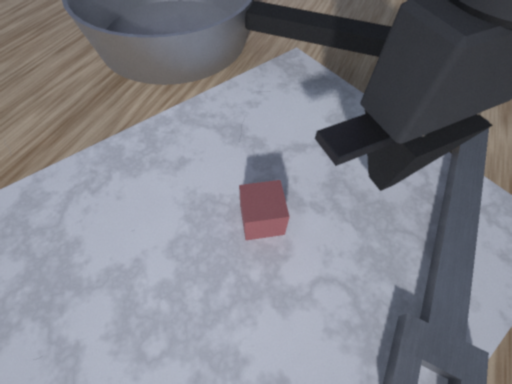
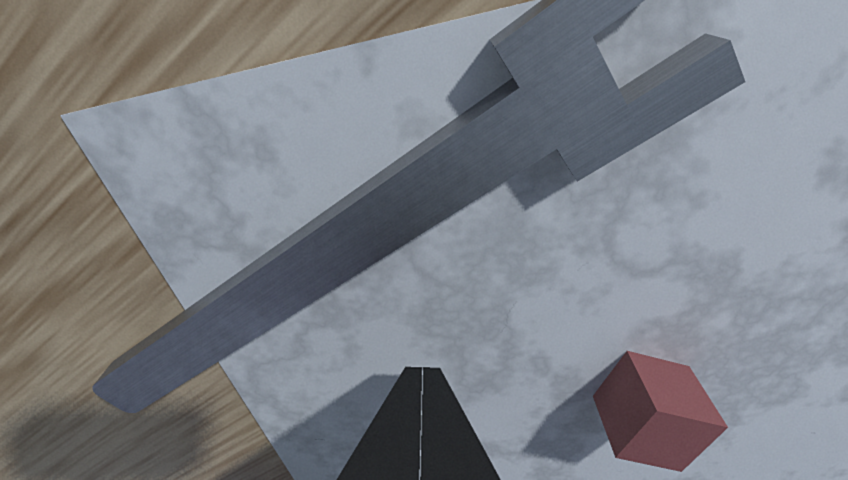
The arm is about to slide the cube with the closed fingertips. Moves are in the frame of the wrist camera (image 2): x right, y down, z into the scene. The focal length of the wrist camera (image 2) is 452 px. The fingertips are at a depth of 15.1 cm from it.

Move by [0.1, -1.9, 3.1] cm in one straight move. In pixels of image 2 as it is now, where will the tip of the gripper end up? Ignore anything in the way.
[424, 307]

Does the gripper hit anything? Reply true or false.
true

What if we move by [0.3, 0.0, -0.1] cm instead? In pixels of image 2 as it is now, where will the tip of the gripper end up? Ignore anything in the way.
[430, 379]

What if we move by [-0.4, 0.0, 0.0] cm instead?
[411, 378]

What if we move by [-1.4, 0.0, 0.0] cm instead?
[379, 378]

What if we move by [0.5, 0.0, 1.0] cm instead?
[435, 369]
